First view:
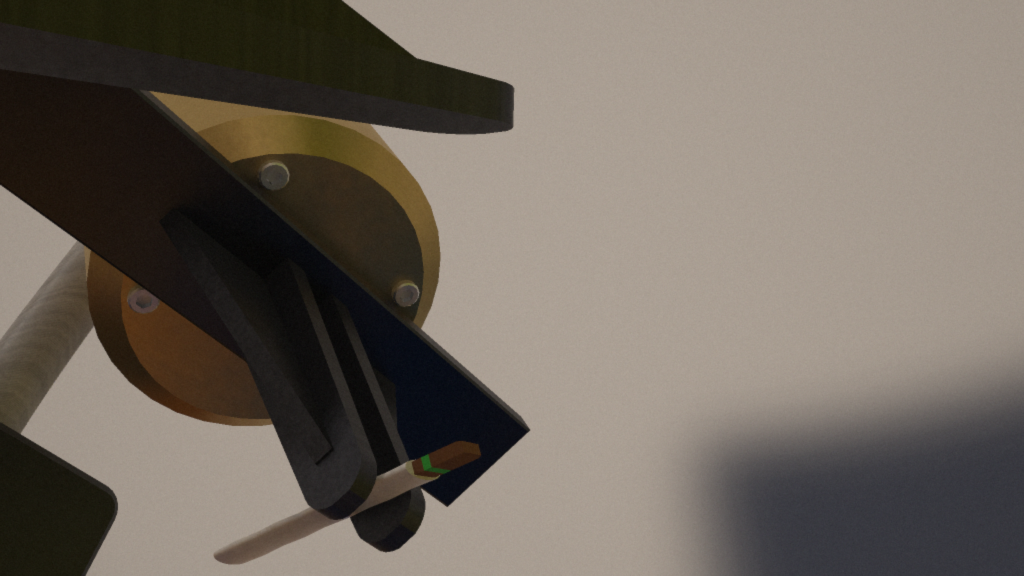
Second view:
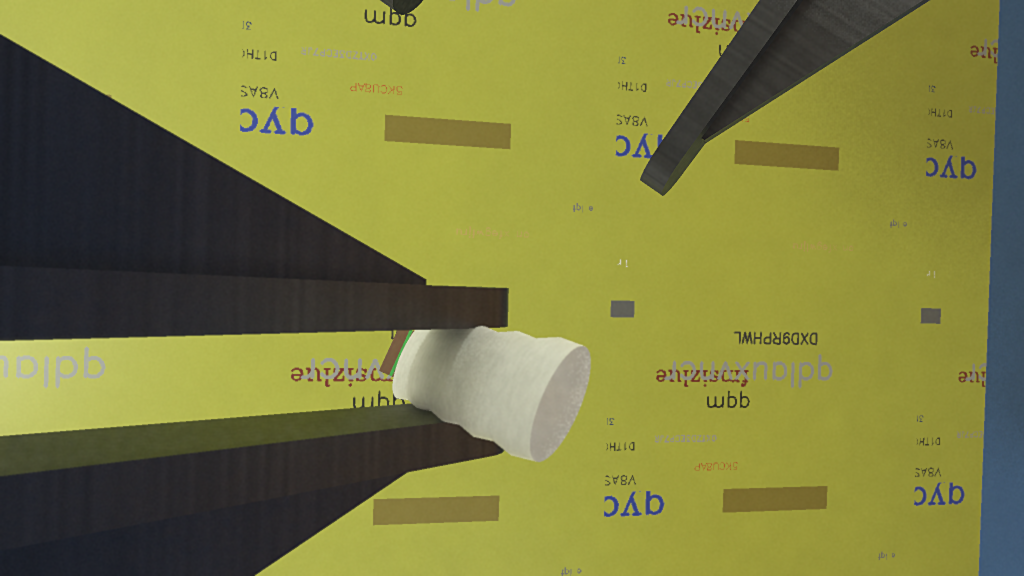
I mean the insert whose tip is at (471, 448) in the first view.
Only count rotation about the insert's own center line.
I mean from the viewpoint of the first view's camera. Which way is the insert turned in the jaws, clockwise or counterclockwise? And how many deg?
23.8° counterclockwise

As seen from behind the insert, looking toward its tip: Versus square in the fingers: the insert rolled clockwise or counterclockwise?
Clockwise

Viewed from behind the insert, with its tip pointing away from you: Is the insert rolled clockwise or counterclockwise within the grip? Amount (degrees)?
23.8° clockwise

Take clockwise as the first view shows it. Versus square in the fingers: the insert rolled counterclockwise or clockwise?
Counterclockwise
